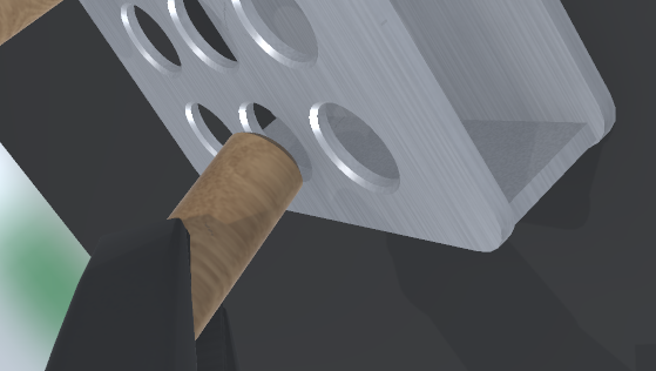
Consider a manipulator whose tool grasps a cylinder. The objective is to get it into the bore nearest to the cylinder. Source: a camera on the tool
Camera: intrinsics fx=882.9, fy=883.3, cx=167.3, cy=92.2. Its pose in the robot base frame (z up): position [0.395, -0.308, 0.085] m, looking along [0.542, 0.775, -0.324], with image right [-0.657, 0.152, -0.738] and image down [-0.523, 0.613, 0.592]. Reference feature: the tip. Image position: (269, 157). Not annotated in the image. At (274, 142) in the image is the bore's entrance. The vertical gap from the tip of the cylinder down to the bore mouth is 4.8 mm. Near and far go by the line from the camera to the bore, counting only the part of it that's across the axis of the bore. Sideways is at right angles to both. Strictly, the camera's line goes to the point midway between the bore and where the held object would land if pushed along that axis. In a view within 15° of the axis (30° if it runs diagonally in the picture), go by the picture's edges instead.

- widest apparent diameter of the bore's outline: 92 px
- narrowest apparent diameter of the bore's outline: 35 px
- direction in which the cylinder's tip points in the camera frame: [0.58, -0.69, 0.44]
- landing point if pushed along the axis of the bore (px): (289, 139)

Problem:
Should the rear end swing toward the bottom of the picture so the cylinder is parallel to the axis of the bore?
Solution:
no

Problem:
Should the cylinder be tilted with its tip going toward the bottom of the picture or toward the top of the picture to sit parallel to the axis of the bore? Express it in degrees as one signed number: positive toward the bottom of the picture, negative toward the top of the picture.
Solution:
11

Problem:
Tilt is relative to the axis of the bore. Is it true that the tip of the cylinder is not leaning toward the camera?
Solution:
Yes

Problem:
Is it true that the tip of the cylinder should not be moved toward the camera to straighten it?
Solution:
No

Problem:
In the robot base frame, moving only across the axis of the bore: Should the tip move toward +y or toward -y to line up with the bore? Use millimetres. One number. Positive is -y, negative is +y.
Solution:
-4.3

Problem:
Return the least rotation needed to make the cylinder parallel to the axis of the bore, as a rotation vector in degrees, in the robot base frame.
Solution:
[-1, 13, 0]

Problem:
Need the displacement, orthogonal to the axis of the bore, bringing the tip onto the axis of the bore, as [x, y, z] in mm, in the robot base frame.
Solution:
[3.7, 4.3, 0.0]

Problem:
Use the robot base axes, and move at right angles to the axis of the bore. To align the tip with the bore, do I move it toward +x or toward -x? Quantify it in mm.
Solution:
3.7 mm +x

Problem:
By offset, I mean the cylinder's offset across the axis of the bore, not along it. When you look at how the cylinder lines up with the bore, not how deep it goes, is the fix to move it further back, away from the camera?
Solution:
Yes

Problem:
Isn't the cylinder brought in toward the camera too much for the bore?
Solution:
Yes

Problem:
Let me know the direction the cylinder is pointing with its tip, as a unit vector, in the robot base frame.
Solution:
[0.22, 0.01, -0.98]
